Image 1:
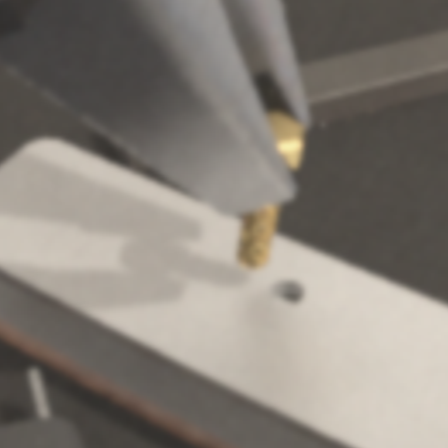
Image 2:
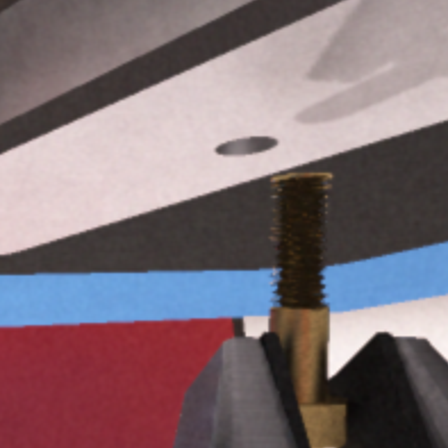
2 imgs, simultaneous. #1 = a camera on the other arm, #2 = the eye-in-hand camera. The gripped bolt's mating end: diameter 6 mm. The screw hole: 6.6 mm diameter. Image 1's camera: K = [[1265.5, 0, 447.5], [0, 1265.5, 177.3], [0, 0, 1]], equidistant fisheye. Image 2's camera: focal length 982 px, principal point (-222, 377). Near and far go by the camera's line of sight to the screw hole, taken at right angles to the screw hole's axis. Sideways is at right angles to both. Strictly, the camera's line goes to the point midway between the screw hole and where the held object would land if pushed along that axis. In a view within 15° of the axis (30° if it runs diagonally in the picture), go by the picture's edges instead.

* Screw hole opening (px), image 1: (286, 292)
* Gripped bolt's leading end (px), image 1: (252, 259)
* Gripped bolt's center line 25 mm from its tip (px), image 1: (271, 147)
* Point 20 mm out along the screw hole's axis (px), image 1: (277, 207)
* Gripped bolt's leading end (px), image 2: (301, 174)
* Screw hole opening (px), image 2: (246, 146)
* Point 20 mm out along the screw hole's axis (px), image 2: (254, 321)
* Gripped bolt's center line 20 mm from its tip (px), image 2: (298, 361)
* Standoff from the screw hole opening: 5.2 mm
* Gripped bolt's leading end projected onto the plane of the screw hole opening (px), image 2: (298, 127)
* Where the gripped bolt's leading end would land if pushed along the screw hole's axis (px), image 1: (254, 280)

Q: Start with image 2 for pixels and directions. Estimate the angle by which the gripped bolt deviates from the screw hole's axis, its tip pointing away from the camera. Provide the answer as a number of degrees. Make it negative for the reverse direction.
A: -11.9

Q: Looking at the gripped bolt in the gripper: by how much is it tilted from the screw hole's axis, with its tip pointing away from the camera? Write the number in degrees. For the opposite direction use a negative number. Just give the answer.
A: -11.9

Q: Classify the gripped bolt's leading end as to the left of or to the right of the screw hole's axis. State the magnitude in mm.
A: Right, 5.2 mm

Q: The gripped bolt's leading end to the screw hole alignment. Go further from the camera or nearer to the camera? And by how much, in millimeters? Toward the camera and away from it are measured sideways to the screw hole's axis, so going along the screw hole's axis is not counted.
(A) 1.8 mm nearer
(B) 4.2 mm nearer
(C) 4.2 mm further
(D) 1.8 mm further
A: C

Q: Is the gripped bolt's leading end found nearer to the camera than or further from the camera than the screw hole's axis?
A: Nearer

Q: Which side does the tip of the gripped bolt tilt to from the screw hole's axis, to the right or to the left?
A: Right

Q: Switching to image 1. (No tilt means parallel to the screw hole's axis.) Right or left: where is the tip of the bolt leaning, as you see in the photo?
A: left
